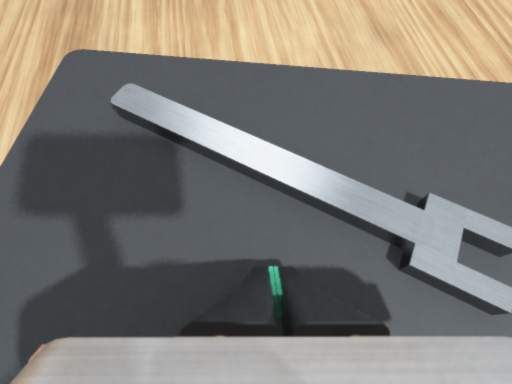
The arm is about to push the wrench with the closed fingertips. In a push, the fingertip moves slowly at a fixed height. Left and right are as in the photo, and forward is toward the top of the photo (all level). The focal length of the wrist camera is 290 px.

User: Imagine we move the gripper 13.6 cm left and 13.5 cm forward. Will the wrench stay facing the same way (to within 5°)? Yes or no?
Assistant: Yes

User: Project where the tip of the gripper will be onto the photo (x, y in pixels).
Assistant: [48, 53]

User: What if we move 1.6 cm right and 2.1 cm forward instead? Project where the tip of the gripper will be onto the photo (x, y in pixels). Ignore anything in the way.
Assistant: [306, 229]
